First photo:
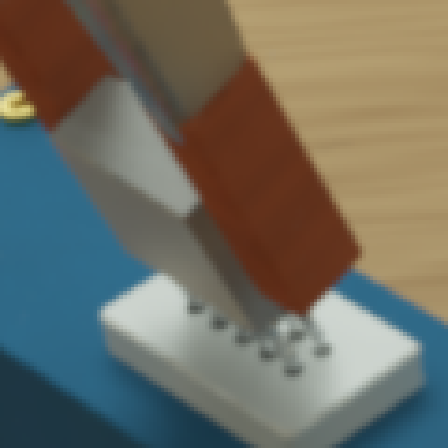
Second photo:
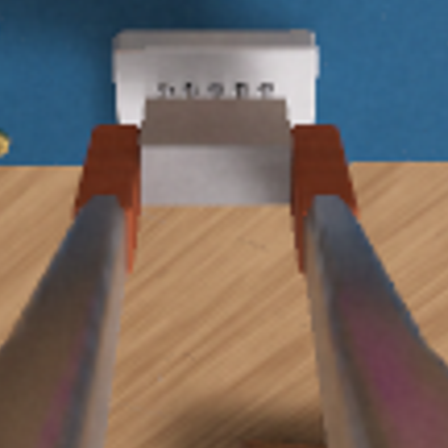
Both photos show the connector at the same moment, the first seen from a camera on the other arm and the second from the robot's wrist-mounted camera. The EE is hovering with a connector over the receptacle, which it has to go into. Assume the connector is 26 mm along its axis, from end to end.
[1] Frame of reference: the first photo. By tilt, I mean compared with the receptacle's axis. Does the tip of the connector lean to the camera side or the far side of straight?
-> It leans to the far side, by 12°.
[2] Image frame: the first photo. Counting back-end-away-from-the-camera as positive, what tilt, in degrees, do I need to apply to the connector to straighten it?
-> 12 degrees
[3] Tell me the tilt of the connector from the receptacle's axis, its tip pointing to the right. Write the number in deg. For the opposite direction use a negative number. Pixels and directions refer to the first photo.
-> 15
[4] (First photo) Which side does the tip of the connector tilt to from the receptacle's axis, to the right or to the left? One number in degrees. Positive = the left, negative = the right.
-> -15
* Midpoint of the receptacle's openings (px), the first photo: (258,328)
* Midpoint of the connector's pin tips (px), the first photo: (256,319)
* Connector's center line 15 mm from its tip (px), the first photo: (194,222)
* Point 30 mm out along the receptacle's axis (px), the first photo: (210,54)
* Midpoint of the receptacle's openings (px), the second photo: (215,99)
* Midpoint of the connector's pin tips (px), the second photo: (215,104)
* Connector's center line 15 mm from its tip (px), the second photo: (215,143)
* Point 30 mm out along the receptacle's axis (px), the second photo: (218,254)
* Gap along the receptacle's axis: 0.1 cm
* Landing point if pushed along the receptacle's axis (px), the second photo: (215,99)
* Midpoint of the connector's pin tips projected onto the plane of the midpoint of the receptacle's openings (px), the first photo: (258,328)
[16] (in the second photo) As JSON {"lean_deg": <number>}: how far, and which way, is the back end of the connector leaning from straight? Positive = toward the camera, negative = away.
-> {"lean_deg": 20}
